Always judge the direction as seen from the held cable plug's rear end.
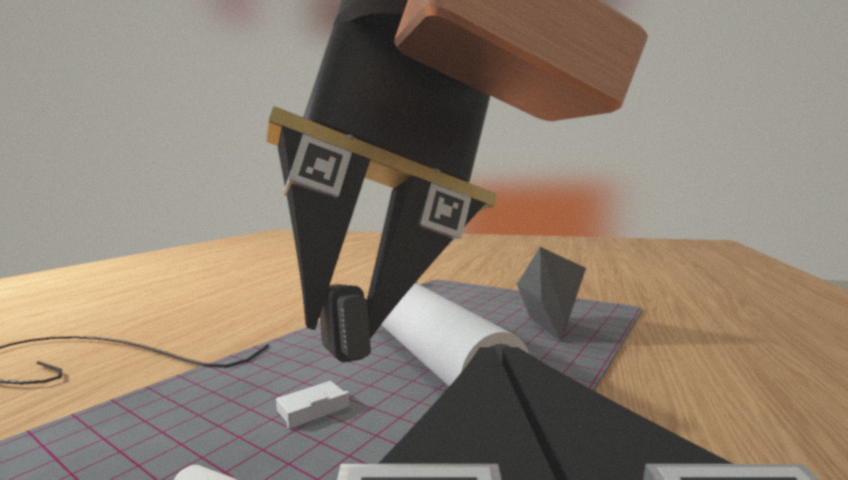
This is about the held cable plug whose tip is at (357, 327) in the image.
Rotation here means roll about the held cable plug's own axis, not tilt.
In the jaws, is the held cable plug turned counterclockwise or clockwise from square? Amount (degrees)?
21.6 degrees clockwise
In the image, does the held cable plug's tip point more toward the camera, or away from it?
Toward
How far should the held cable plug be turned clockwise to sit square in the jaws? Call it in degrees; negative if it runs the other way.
-21.6
